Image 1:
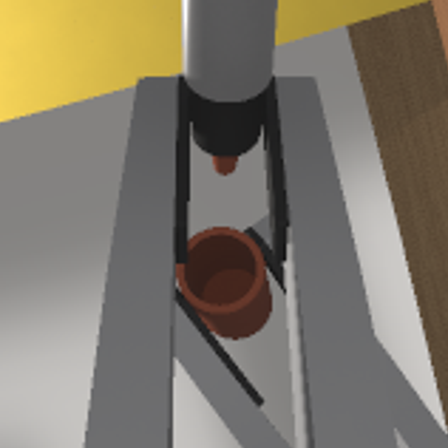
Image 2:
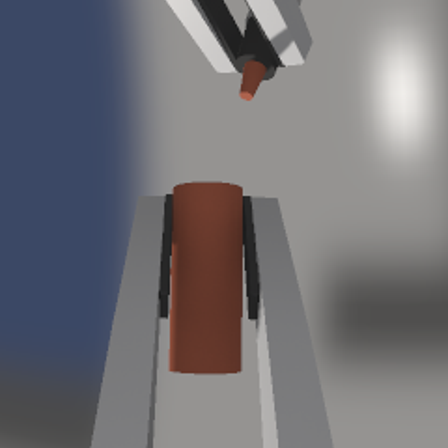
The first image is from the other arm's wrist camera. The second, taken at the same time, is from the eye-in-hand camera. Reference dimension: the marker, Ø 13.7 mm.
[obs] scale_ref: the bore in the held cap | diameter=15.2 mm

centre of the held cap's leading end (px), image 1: (220, 269)
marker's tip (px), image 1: (224, 166)
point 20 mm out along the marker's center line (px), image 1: (223, 226)
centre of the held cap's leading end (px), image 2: (208, 188)
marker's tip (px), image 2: (246, 96)
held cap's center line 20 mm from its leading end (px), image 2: (207, 263)
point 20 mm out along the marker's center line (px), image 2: (226, 154)
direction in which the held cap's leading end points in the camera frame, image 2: [0.02, -0.95, 0.31]
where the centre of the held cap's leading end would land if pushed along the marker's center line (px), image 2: (240, 91)
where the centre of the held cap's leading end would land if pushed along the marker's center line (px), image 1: (222, 177)
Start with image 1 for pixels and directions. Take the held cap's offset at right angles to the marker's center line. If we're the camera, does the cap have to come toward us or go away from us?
away from us
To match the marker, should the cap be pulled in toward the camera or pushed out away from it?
Pushed out
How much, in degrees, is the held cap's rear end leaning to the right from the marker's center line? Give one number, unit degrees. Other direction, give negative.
5
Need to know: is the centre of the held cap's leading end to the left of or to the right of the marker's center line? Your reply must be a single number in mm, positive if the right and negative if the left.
-0.3
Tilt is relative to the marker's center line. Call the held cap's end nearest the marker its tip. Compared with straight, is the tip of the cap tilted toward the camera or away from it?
The tip is tilted 22° toward the camera.
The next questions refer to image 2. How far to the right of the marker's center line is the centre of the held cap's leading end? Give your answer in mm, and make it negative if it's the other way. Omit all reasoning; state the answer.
-1.9
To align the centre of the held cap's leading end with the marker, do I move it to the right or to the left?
right
